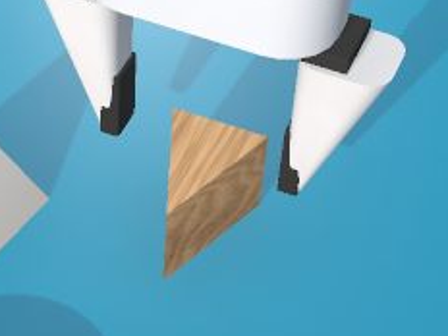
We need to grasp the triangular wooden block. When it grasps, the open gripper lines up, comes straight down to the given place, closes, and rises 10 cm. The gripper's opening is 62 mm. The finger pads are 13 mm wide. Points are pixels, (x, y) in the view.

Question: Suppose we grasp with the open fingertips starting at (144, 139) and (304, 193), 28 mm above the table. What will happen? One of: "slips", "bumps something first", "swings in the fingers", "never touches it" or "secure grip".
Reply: secure grip
